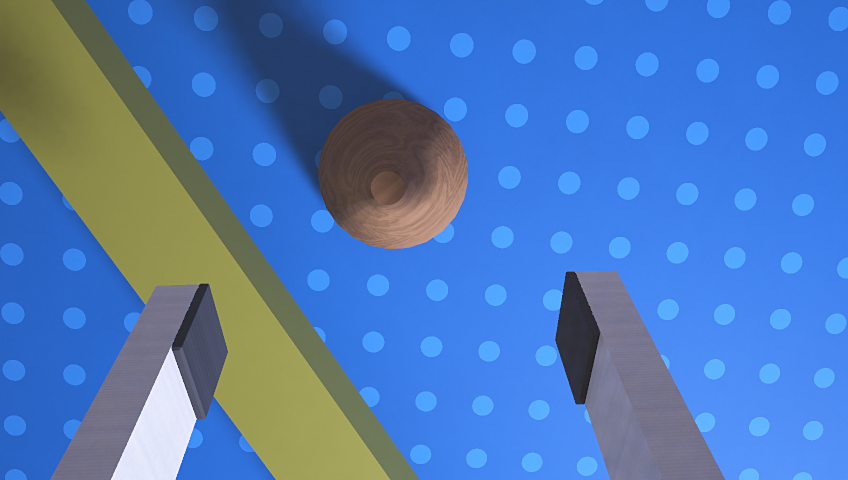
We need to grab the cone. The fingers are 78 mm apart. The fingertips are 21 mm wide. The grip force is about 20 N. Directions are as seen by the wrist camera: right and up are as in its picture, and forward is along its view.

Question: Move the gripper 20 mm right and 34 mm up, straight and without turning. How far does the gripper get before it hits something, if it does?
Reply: All the way
